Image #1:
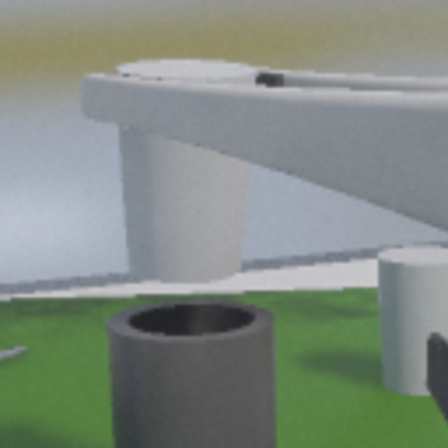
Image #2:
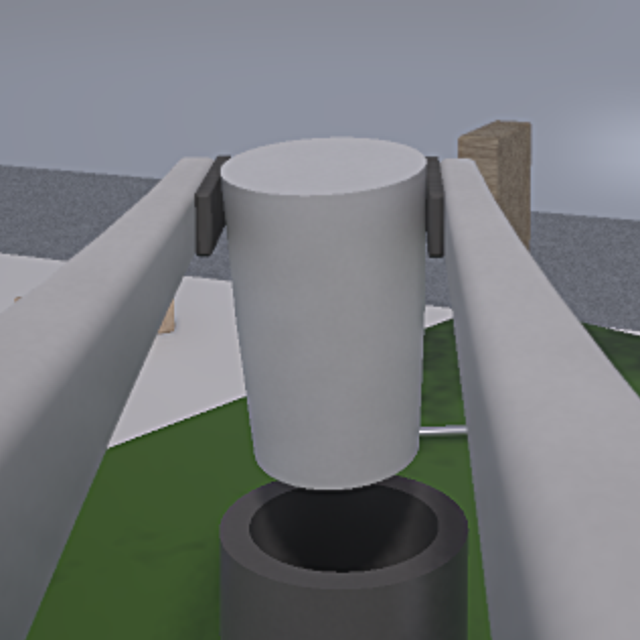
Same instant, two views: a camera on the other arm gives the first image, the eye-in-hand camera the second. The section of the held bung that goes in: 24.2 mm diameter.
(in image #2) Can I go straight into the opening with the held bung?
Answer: No. Swing the held bung's tail end 3 deg to the right and 6 deg further from the camera, pivoting on its tip. Move the held bung 1 mm to the right. Then push it straight in.
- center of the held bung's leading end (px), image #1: (184, 266)
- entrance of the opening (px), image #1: (191, 319)
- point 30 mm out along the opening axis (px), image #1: (186, 164)
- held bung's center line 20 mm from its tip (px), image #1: (185, 163)
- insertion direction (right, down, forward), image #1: [0.03, 0.98, 0.17]
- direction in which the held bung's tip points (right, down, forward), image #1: [-0.02, 0.96, 0.28]
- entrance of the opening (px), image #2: (344, 523)
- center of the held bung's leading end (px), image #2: (337, 444)
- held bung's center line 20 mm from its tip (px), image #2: (330, 299)
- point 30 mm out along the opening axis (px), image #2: (344, 298)
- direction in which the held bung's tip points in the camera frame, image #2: [0.04, 0.98, 0.19]
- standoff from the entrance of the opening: 11 mm
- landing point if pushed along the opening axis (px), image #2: (336, 522)
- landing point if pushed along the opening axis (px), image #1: (186, 319)
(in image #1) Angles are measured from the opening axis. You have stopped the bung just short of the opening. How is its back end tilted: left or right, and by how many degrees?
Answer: Right, 2°
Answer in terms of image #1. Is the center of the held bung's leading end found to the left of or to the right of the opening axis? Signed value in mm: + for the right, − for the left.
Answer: -1
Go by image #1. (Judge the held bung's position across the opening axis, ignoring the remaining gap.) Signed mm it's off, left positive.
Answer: 1 mm
